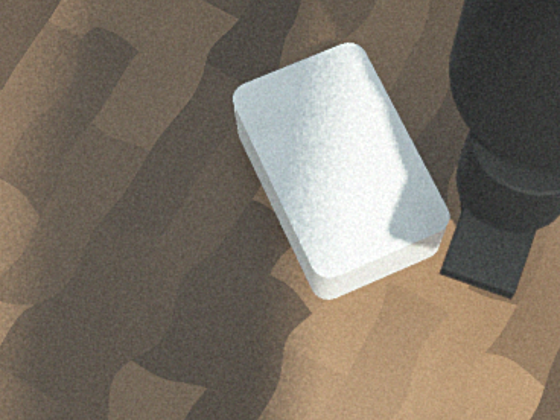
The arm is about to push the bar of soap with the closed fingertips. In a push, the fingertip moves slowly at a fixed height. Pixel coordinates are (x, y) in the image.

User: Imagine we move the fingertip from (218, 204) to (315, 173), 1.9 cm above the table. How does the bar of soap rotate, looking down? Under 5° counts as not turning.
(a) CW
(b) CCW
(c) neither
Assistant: c
